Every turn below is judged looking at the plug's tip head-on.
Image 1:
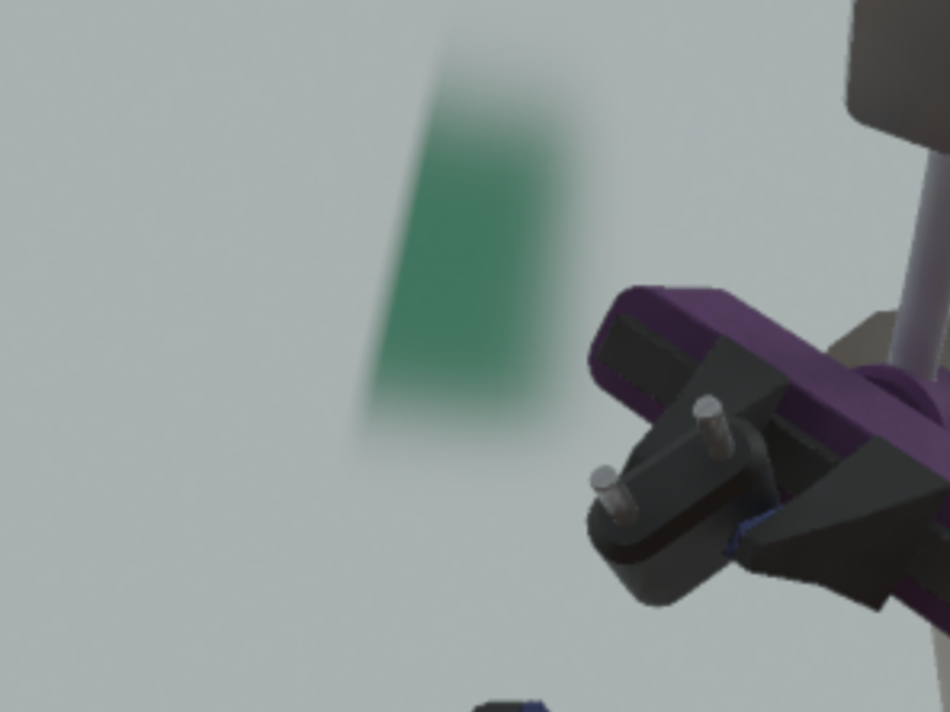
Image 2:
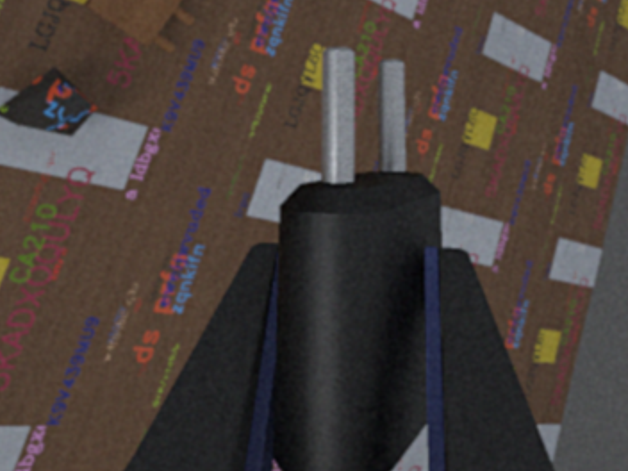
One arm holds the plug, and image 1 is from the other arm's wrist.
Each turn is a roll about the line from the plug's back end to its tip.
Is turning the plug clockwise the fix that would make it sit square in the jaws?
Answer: No
